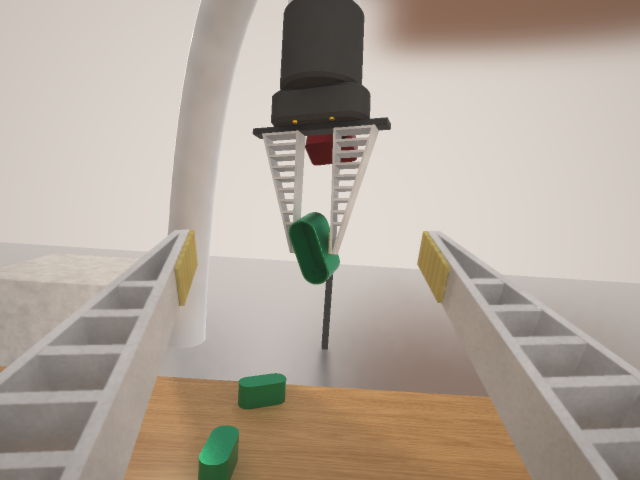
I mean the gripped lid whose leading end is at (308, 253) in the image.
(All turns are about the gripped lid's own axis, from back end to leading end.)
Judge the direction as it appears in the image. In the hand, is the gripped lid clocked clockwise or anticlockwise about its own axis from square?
Anticlockwise
